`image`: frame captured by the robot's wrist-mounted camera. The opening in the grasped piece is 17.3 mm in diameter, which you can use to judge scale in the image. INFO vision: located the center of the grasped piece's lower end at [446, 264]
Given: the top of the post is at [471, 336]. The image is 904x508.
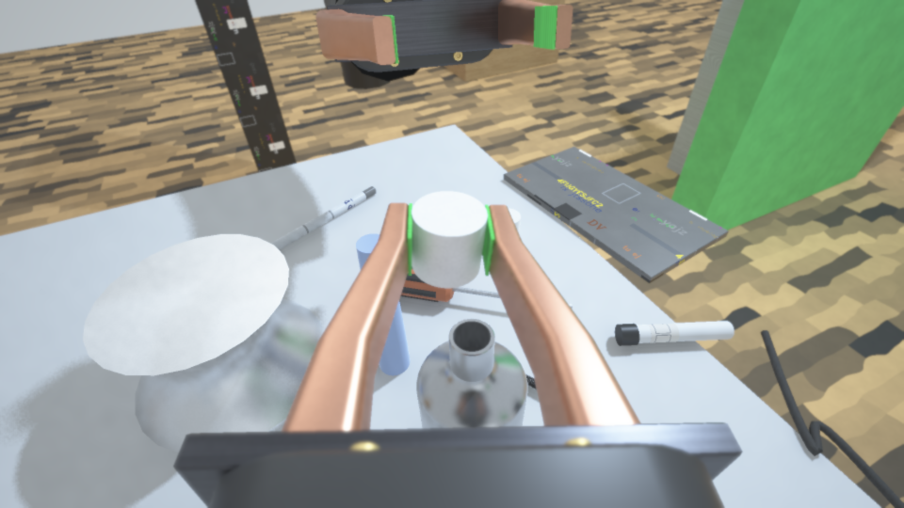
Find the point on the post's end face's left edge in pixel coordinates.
[448, 336]
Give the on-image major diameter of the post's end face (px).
46 px
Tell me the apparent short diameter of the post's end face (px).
37 px
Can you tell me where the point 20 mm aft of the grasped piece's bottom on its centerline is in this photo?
[449, 214]
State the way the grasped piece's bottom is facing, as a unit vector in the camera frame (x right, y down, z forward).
[-0.06, 0.74, 0.66]
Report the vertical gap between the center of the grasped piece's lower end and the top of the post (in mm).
29.6 mm
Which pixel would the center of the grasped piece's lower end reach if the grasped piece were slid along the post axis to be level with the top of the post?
[449, 323]
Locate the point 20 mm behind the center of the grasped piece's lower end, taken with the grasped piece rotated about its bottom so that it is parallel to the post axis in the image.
[443, 214]
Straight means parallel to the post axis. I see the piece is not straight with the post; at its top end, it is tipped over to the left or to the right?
It is tipped to the right.
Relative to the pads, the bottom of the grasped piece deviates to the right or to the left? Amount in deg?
0.0°
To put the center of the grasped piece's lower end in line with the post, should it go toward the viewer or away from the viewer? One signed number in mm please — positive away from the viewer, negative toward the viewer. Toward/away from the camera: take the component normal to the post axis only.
-6.0
